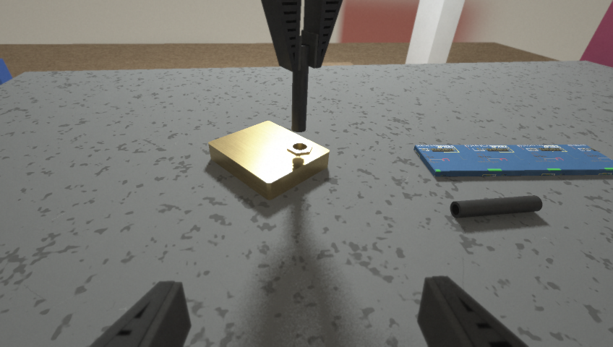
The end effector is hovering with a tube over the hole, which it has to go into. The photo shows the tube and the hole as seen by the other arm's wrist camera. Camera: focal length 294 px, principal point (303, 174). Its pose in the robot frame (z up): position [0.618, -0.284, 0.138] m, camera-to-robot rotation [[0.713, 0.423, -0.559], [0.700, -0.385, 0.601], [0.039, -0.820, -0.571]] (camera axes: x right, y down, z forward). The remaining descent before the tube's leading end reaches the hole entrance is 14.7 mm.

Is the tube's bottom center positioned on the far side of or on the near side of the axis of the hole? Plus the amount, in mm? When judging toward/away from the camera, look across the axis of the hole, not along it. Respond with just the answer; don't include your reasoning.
far side, 2 mm
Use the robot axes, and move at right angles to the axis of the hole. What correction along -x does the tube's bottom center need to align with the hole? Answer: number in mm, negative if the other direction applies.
-2
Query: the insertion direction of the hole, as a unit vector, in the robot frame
[0.00, 0.00, -1.00]
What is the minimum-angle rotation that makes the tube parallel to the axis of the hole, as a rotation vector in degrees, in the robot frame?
[1, 1, 0]
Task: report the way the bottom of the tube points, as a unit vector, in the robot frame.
[0.02, -0.02, -1.00]
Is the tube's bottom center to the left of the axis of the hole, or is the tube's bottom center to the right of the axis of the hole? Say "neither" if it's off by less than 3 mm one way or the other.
neither
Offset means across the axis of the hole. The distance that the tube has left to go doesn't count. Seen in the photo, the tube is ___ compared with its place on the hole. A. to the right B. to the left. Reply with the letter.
B
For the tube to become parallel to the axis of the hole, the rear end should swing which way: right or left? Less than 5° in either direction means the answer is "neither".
neither
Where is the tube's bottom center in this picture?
(298, 129)
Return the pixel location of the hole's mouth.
(299, 146)
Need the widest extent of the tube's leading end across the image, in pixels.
14 px
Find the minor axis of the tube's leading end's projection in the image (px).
6 px
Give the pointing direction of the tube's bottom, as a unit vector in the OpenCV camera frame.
[-0.04, 0.83, 0.55]
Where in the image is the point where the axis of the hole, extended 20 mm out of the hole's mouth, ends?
(300, 124)
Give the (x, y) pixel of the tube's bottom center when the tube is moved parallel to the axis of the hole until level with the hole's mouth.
(298, 145)
